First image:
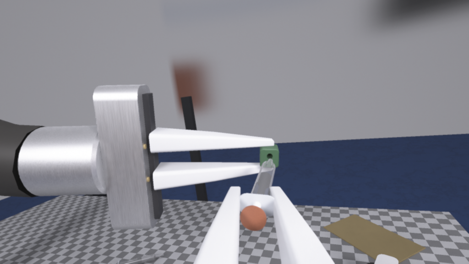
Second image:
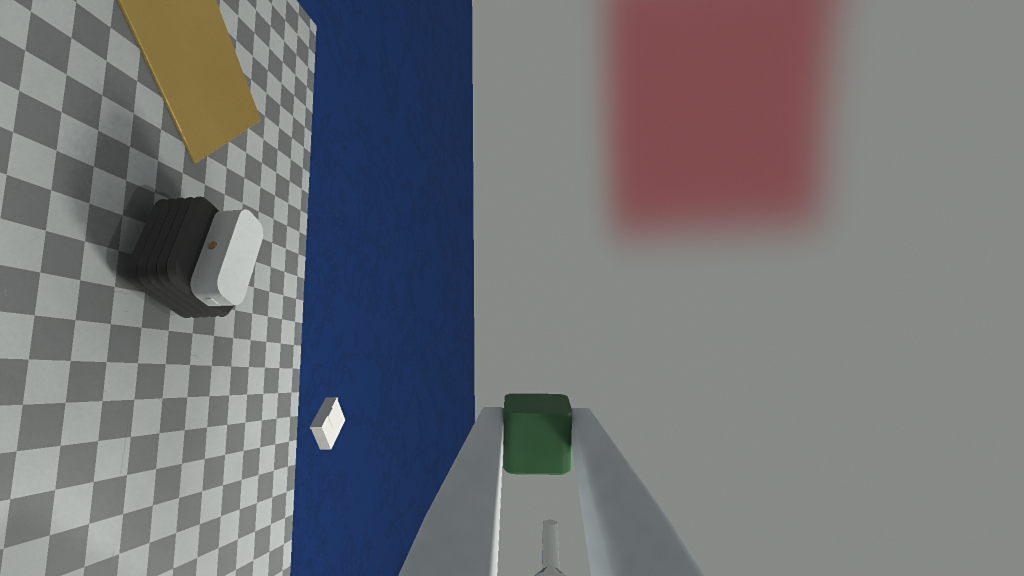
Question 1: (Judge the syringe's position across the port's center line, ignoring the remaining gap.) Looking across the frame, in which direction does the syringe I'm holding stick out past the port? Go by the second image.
To the right.

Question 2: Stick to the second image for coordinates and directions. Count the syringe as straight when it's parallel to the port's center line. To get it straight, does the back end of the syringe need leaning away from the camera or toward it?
Away from the camera
